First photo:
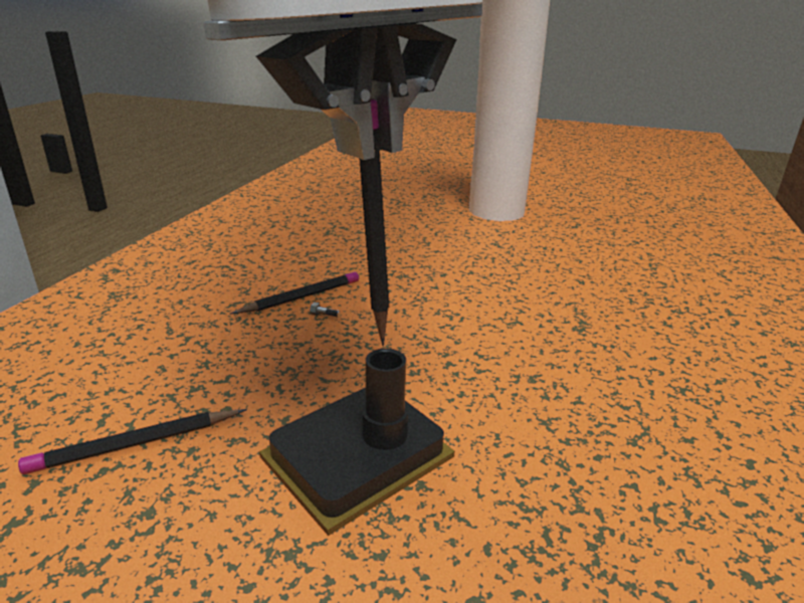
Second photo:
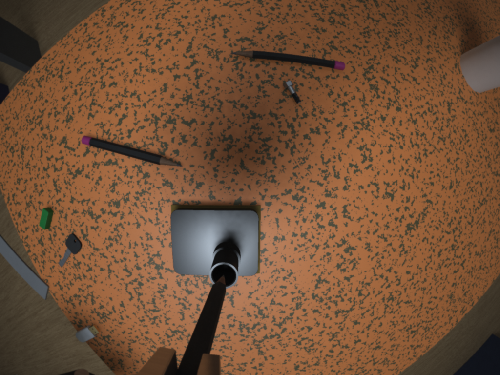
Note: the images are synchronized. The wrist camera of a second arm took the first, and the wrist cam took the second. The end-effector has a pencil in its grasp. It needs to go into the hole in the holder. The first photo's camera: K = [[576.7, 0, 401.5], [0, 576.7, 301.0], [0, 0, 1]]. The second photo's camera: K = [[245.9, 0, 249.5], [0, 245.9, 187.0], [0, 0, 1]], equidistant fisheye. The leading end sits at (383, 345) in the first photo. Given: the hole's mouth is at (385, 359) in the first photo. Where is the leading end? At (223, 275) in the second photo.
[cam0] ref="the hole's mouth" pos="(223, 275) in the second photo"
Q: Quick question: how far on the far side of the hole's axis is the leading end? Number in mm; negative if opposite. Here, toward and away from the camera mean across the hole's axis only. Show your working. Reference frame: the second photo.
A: The second photo: leading end at (223, 275), hole at (223, 275)
The first photo: leading end at (383, 345), hole at (385, 359)
Let g be the gap along the axis, d the offset away from the second photo's camera, and s the offset to the right in the second photo
s ≈ -0.2 mm
In the second photo it looks 0.0 mm out along the axis: 0.4 g + 0.92 d = 0.0
In the first photo it looks 7.1 mm out along the axis: 0.83 g - 0.49 d + 0.28 s = 7.1
Solving: g = 6.9 mm, d = -3.0 mm
Final answer: -3.0
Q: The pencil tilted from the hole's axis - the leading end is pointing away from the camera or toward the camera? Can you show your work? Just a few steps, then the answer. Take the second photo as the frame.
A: If it were straight, the pencil would be seen about 24° from end-on
It's seen about 22° from end-on
Its tail end leans 24 - 22 = 2° toward the camera, so its leading end points away from the camera
Final answer: Away
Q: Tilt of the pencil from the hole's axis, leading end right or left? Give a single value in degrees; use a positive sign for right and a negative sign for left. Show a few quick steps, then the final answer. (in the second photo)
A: Leading end at (223, 275)
50 mm back along its center line: (213, 307)
If it were straight, that would be at (218, 310)
The difference has a component of 5.6 px left
At about 1.84 px/mm, that's 5.6 / 1.84 = 3.0 mm
Its tail end leans asin(3.0 / 50) = 3° that way, so its leading end points right
Final answer: 3
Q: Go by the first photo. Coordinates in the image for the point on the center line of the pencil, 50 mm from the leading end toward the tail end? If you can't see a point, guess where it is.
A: (377, 260)
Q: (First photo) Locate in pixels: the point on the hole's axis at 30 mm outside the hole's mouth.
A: (386, 310)
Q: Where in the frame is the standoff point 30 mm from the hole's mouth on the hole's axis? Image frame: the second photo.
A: (221, 293)
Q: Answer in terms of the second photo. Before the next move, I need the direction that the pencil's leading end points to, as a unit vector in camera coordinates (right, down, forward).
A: [0.01, 0.00, 1.00]
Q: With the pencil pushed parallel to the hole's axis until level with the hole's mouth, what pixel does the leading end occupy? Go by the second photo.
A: (224, 272)
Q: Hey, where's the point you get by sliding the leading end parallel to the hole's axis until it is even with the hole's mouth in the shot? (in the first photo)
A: (382, 356)
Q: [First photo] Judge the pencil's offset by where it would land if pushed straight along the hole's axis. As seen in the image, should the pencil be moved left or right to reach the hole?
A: Right
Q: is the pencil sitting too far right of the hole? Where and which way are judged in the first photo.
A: no
